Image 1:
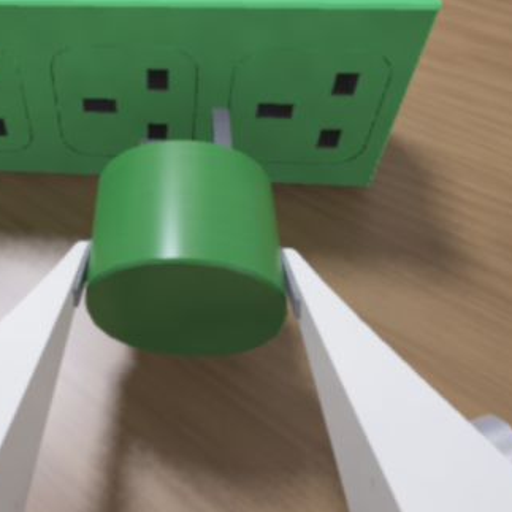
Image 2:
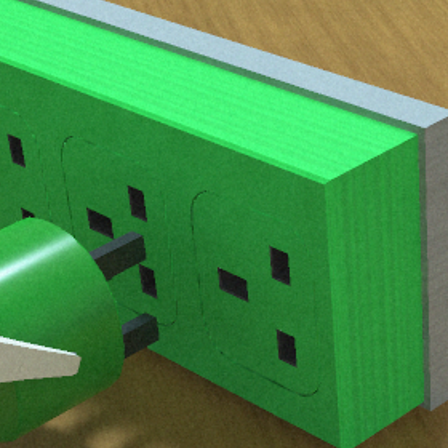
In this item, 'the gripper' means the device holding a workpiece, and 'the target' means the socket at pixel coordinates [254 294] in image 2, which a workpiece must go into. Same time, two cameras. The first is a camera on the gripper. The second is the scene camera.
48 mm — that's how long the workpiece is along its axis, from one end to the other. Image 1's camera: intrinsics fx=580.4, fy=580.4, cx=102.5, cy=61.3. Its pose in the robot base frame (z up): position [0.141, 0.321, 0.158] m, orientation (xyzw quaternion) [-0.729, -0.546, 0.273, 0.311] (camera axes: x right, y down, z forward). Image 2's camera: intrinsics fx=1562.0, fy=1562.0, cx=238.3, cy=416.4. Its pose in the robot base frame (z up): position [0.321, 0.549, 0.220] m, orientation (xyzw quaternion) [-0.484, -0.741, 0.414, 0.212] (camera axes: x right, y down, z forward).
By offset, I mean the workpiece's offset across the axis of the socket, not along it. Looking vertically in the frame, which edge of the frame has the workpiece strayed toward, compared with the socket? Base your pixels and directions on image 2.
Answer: The top edge
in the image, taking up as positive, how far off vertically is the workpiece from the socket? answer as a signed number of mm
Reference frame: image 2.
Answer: +19.0 mm
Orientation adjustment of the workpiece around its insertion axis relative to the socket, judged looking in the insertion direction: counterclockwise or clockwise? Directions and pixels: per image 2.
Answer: clockwise
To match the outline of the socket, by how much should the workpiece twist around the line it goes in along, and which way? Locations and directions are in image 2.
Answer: Clockwise, 2°.
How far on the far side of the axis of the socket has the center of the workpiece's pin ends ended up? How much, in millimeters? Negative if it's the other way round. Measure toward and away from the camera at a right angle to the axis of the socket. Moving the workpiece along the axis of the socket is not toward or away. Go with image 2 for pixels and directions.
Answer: 27.4
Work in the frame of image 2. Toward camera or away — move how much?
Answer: 27.4 mm toward the camera.
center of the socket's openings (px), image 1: [301, 111]
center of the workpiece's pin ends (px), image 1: [183, 143]
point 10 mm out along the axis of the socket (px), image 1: [307, 138]
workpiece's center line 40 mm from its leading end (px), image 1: [183, 280]
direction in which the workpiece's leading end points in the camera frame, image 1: [0.10, -0.66, 0.74]
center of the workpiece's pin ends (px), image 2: [122, 274]
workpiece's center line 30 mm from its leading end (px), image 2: [23, 325]
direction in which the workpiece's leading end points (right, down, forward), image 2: [0.73, -0.44, 0.53]
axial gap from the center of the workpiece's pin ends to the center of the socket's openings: 12.8 mm
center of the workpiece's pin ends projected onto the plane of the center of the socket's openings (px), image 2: [162, 254]
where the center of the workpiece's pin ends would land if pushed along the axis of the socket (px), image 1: [182, 109]
